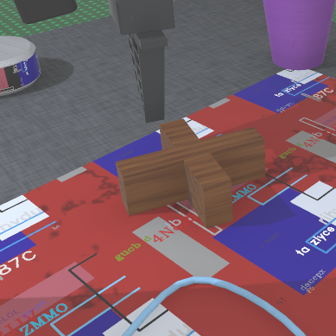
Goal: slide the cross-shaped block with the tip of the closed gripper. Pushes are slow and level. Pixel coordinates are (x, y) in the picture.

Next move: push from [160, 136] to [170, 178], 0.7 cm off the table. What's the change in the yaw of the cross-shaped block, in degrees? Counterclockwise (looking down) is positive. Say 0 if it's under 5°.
14
